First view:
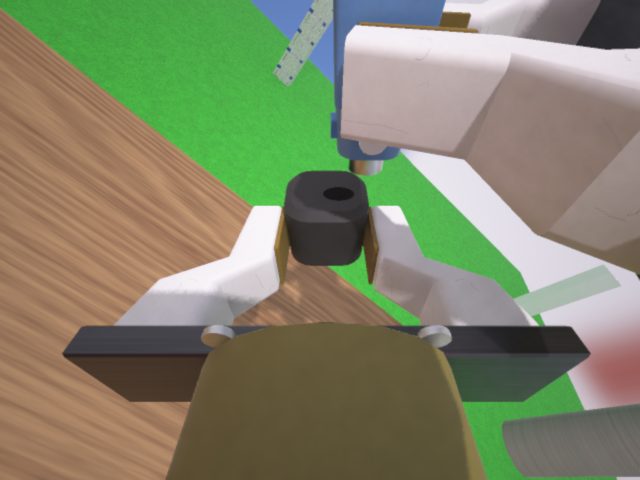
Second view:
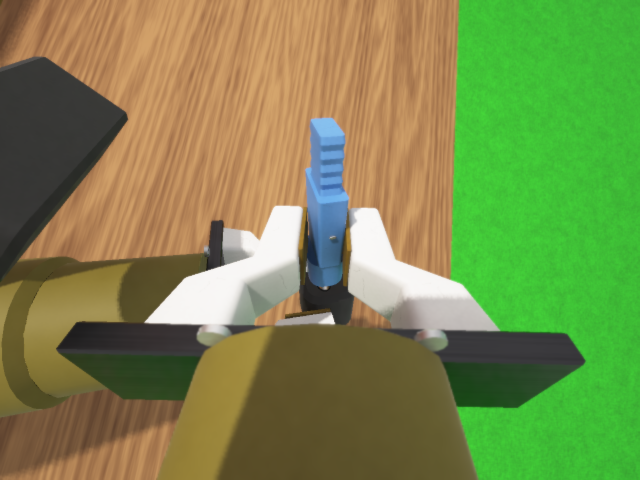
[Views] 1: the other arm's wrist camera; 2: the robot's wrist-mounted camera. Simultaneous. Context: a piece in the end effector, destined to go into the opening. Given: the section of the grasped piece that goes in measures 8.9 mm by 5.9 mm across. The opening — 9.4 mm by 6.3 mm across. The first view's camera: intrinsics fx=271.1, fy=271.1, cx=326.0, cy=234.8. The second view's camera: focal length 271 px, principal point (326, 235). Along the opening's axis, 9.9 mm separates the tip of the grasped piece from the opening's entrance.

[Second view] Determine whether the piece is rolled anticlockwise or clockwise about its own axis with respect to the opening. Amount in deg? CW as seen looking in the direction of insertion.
0°
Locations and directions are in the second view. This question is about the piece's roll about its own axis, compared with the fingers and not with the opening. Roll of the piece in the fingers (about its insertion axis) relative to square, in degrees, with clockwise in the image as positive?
-15°
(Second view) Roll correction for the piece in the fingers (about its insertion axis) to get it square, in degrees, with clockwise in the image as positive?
15°
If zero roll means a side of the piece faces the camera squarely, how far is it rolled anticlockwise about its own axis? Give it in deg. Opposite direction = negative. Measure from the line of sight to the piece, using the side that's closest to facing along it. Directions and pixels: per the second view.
15
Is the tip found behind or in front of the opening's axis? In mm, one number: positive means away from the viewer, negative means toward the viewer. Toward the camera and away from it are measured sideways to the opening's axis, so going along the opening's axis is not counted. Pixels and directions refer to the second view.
-6.8
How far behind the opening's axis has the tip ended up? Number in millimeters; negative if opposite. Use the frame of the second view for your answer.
-6.8
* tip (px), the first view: (364, 169)
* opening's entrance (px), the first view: (338, 193)
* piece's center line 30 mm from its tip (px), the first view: (382, 30)
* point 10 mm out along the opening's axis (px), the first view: (339, 164)
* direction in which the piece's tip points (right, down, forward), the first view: [0.00, 0.66, 0.75]
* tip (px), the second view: (323, 280)
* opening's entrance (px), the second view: (323, 282)
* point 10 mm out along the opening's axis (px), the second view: (323, 267)
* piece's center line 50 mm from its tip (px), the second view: (326, 159)
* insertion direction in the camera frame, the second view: [-0.02, 0.75, 0.67]
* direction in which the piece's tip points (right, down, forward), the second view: [-0.02, 0.74, 0.67]
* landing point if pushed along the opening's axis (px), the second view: (323, 296)
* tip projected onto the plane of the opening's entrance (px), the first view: (361, 197)
